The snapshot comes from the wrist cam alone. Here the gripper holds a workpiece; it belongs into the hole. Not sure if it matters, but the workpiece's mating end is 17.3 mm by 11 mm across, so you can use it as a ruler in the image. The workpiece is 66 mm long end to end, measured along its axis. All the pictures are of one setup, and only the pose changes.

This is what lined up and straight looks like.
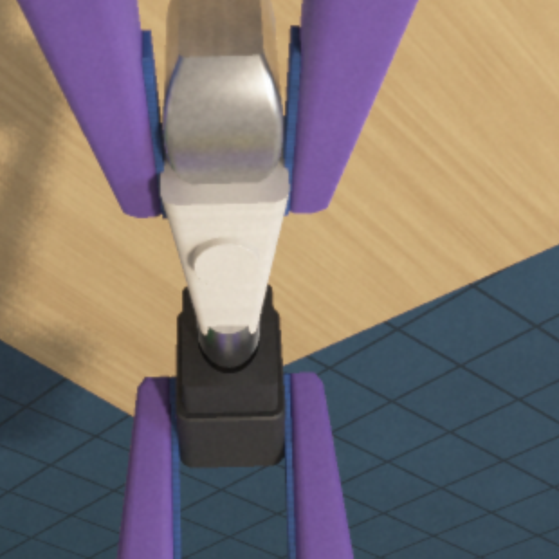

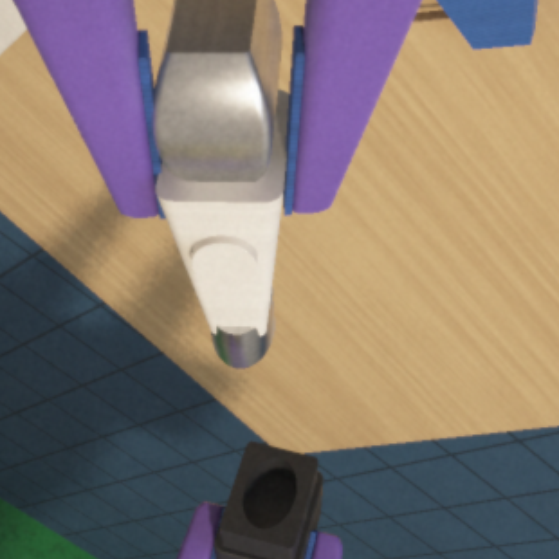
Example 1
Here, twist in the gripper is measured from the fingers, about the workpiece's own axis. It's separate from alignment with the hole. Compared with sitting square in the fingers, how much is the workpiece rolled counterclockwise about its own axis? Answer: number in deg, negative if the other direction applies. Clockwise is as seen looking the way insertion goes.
-7
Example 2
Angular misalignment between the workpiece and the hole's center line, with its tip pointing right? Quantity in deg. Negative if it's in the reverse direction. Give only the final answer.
2
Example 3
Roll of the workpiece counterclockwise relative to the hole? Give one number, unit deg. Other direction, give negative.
11
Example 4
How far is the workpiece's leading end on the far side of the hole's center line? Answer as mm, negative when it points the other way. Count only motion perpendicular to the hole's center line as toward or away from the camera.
-0.1
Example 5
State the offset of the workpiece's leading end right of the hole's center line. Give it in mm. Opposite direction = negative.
-4.7
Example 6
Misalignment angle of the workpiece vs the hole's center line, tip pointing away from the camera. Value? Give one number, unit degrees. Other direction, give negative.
-3

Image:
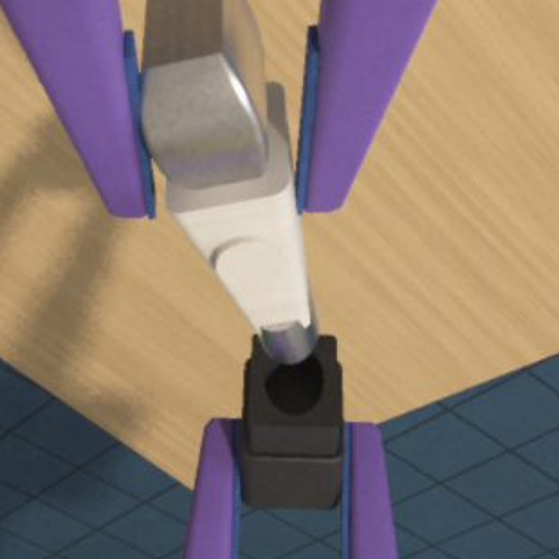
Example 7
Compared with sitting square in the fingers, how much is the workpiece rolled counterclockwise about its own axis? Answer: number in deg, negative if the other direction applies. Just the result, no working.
-1
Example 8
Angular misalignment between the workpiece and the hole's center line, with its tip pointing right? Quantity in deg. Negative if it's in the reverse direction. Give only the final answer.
14
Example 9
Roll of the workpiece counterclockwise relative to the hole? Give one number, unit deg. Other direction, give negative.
2
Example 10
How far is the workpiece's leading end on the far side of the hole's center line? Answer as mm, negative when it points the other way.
-2.4
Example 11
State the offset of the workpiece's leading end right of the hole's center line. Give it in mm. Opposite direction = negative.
-1.1
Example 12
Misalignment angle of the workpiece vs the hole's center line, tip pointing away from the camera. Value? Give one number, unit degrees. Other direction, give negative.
5
